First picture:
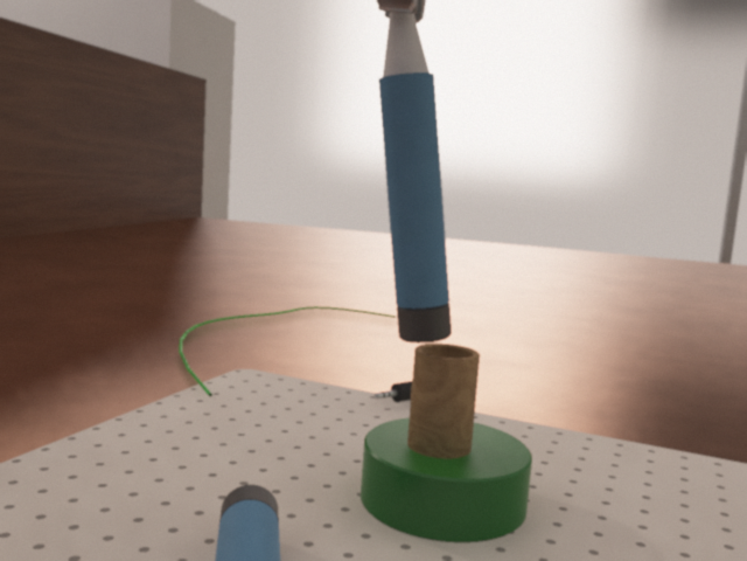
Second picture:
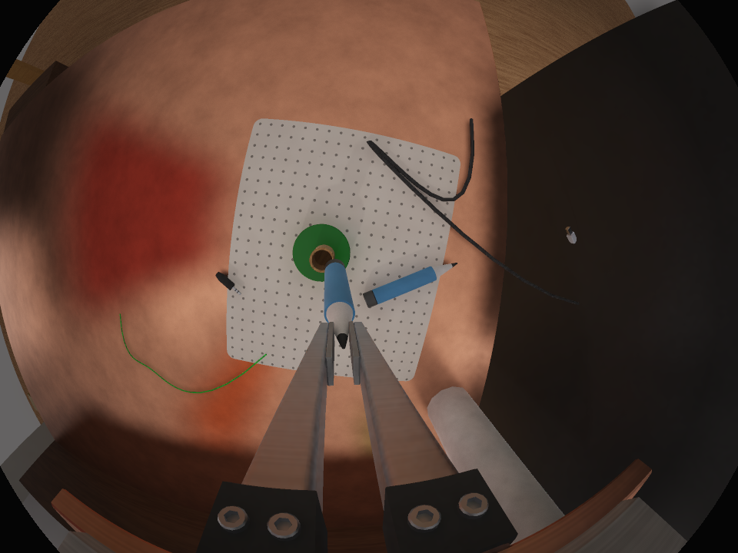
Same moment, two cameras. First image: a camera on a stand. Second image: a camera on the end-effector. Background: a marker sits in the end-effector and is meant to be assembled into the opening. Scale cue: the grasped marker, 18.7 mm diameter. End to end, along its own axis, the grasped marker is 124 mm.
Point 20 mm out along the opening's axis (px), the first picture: (451, 296)
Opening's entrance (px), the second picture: (322, 260)
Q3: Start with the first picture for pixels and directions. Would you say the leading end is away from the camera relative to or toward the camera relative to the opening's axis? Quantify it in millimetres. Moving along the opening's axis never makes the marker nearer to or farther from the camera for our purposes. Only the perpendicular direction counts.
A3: Toward, 11.2 mm
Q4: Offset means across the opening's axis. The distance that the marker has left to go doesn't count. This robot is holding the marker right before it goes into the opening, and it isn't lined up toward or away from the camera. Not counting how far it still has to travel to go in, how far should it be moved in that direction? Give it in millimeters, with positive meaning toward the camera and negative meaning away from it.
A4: -11.2 mm
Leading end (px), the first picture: (425, 337)
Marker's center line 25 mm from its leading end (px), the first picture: (420, 266)
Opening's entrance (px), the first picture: (447, 350)
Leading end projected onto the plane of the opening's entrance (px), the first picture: (423, 356)
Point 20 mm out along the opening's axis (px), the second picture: (320, 263)
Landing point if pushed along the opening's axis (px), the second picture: (334, 267)
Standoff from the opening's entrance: 6.7 mm
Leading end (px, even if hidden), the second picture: (334, 268)
